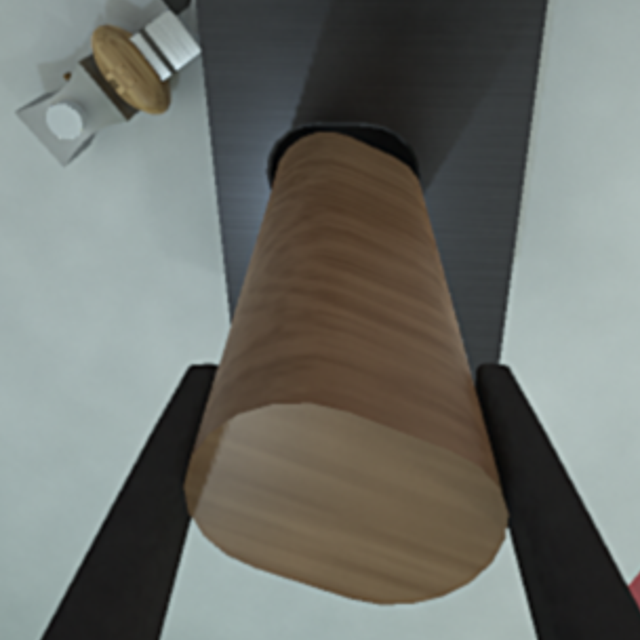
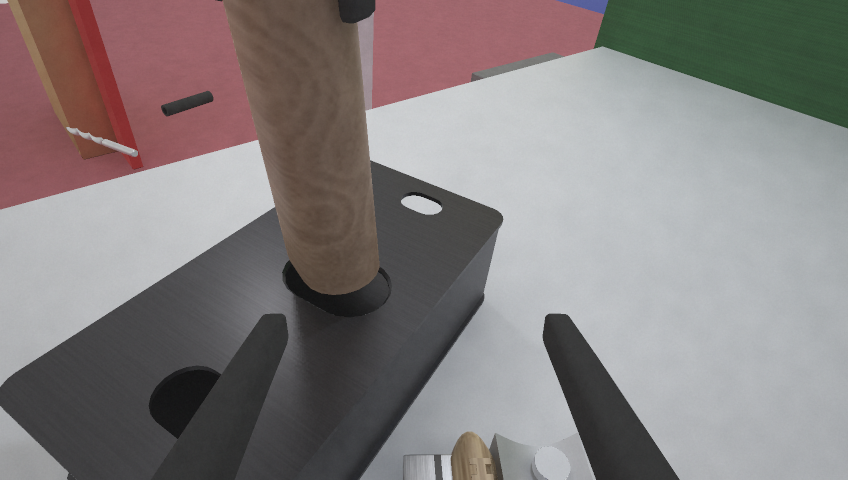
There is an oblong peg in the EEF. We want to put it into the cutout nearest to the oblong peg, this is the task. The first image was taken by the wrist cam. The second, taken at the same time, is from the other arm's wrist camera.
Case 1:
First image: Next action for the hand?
Swing the oblong peg's back end 3° left and 4° farther from the camera, pivoting on its tip. Turn it 25° counterclockwise, as seen from its back end. Move the oblong peg 2.9 mm left and 0.7 mm closer to the camera. Then push it straight in.
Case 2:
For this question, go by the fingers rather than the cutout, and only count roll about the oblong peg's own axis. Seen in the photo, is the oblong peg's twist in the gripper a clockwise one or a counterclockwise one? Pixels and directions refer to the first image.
It's a clockwise twist.
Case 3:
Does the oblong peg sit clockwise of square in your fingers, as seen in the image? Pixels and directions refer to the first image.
Yes
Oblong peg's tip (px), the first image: (349, 192)
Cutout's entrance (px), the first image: (342, 175)
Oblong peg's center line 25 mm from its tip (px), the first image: (349, 229)
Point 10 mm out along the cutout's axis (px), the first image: (339, 189)
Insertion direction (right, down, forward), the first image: [0.07, -0.48, 0.87]
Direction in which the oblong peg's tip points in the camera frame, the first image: [0.00, -0.43, 0.90]
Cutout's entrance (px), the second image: (336, 278)
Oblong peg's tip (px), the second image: (332, 256)
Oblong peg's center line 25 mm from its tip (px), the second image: (323, 202)
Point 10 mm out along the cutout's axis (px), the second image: (336, 259)
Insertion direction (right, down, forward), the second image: [-0.08, 0.78, 0.62]
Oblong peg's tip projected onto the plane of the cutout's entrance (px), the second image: (333, 274)
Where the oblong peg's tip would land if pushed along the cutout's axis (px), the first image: (352, 179)
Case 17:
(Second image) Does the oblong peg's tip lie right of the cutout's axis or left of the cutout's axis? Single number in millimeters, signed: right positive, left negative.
-1.3
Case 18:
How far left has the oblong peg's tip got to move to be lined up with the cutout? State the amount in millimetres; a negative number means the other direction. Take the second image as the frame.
-1.3
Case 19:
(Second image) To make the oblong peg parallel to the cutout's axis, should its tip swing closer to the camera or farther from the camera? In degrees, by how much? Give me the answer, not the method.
0°
